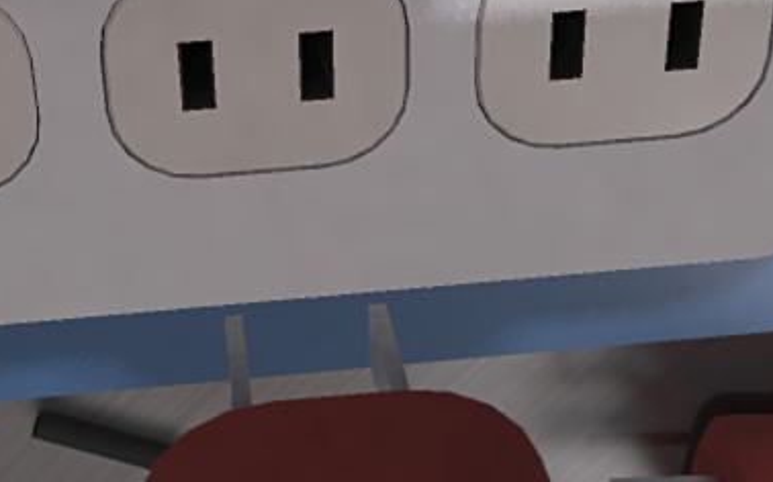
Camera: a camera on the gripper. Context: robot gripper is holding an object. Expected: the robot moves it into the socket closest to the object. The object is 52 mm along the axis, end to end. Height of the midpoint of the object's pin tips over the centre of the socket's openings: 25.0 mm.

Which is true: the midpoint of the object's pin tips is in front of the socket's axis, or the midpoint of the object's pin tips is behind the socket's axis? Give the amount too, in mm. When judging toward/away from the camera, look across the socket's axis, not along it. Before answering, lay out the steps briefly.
Leading end at (305, 335), socket at (256, 71)
Gap along the axis ≈ 25.0 mm
Pushed straight in, it lands at (274, 163)
Its miss has a component of 93.9 px away from the viewer
Scale that way ≈ 7.86 px/mm
Offset = 93.9 / 7.86 = 11.9 mm
=> Behind, 11.9 mm
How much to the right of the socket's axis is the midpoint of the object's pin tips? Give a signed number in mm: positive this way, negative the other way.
0.2
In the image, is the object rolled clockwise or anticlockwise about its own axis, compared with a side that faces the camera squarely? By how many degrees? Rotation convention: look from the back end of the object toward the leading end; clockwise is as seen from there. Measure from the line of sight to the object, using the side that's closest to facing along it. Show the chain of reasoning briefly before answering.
Across its leading end, its midline runs from (226, 342) to (384, 329)
Square to the camera, that would run from (227, 350) to (384, 321)
So it's rolled about 7° clockwise
=> Clockwise, 7°
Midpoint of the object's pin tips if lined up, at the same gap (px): (284, 229)
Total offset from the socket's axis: 12.0 mm
